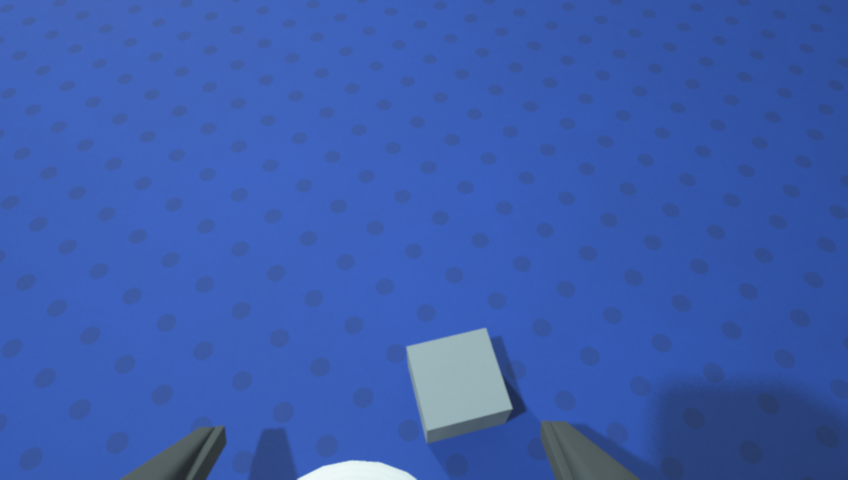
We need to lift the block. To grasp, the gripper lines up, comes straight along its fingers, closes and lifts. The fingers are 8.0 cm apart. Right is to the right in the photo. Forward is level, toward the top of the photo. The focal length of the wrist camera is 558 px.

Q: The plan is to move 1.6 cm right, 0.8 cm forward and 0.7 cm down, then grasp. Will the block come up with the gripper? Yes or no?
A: No
